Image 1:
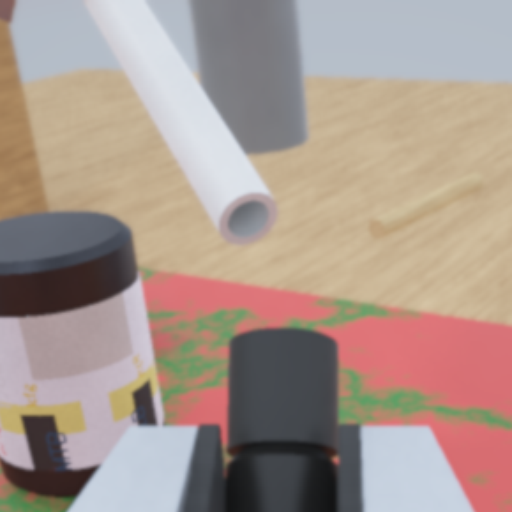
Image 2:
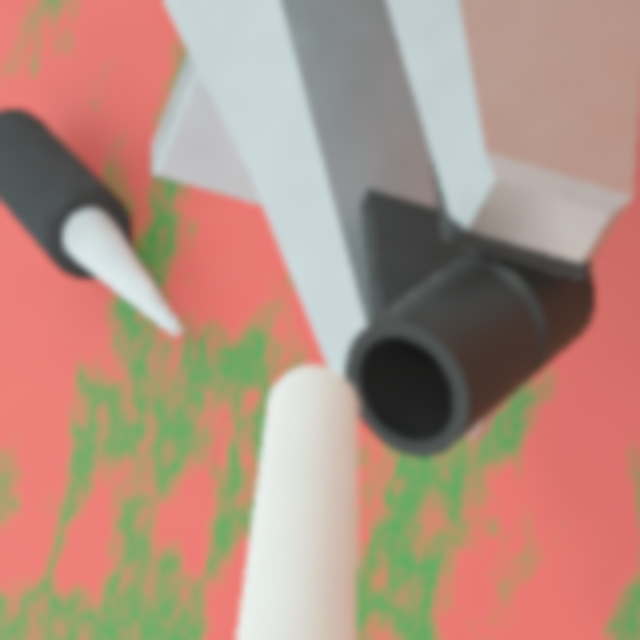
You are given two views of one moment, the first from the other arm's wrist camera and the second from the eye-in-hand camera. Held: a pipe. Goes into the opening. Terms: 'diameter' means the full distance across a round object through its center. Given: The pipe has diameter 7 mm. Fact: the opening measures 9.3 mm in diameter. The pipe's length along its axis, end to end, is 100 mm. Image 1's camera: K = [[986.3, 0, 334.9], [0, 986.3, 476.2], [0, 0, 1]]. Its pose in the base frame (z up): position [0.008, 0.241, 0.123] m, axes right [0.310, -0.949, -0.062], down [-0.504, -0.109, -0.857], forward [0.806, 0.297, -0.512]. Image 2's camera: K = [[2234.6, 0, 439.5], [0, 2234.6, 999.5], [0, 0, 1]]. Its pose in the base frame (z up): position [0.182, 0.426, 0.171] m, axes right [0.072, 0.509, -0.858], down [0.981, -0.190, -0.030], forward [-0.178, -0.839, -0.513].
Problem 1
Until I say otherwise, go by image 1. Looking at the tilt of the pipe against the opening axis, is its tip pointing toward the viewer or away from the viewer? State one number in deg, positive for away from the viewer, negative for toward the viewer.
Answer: -25

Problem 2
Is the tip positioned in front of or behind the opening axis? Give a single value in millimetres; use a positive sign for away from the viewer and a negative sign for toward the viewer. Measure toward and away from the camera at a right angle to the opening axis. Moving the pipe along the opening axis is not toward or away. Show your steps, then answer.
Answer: Image 1: tip at (248, 219), opening at (283, 345)
Image 2: tip at (313, 411), opening at (405, 389)
Let g be the gap along the axis, d the offset away from image 1's camera, and s the offset to the right in image 1
s ≈ -4.0 mm
In image 1 it looks 13.6 mm out along the axis: 0.95 g - 0.32 d - 0.01 s = 13.6
In image 2 it looks -3.1 mm across the axis (down is positive): 0.93 d + 0.36 s = -3.1
Solving: g = 13.7 mm, d = -1.8 mm
Answer: -1.8

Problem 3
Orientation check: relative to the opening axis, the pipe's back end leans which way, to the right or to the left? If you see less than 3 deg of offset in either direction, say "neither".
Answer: left

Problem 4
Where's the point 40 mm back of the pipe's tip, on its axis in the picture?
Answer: (132, 31)

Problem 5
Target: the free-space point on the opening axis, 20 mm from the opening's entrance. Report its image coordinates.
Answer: (285, 176)

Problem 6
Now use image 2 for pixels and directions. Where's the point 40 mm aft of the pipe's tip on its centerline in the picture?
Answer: (300, 597)

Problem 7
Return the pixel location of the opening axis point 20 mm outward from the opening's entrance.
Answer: (271, 497)

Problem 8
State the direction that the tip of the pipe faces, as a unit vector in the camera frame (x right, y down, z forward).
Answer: [-0.03, -0.51, 0.86]

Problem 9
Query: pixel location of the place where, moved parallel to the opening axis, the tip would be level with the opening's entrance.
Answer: (405, 340)

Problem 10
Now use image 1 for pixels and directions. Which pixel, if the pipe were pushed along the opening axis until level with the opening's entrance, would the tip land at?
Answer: (246, 339)
